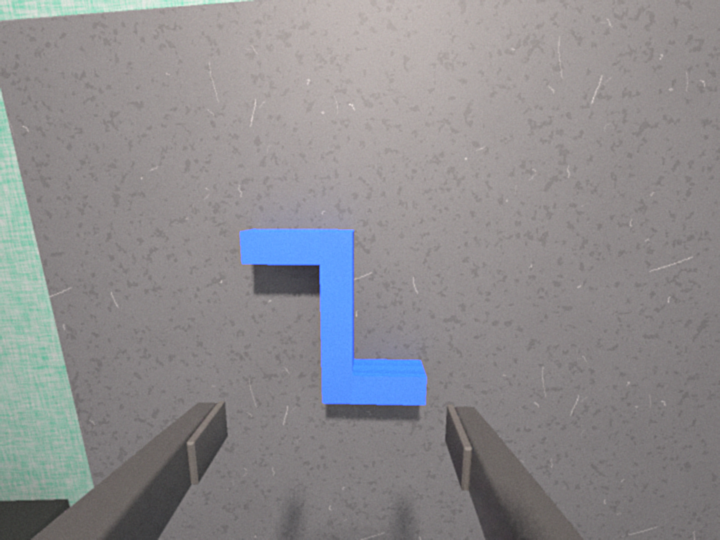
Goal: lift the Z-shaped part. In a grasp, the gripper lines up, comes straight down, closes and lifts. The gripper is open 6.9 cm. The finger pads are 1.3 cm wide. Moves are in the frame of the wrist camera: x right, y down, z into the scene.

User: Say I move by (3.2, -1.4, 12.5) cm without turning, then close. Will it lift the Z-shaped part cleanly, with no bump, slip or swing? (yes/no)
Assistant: no

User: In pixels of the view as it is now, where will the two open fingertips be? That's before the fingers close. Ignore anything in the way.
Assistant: (345, 317) and (444, 318)

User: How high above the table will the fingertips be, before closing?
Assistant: 1.5 cm
